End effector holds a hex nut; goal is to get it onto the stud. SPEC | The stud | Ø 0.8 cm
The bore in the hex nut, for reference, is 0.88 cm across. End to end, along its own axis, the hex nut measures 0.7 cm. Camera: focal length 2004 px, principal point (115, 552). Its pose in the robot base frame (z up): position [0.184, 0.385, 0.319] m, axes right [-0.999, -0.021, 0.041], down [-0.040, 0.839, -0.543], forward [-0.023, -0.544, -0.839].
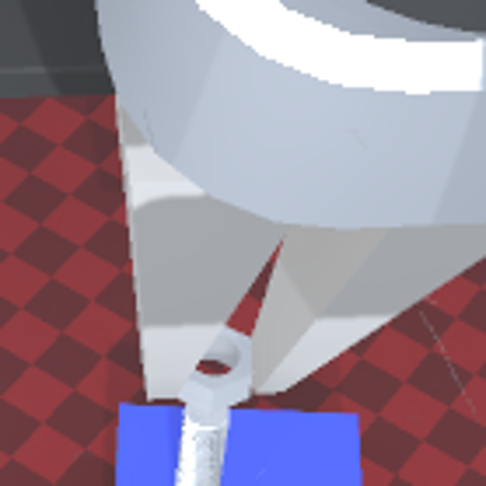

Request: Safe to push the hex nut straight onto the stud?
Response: Yes. It's lined up and straight, so push it straight on.

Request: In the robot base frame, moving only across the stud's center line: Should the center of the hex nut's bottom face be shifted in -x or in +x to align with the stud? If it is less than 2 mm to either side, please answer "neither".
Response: neither

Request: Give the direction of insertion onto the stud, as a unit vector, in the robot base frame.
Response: [0.00, 0.00, -1.00]

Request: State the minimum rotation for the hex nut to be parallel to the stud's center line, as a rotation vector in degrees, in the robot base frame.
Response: [0, 0, 0]
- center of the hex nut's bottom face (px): (210, 380)
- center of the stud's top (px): (207, 411)
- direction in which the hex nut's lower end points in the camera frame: [-0.04, 0.54, 0.84]
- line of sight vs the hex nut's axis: 38 degrees

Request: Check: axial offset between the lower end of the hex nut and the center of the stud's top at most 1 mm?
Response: no
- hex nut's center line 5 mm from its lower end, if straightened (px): (212, 361)
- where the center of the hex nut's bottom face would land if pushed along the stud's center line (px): (206, 411)
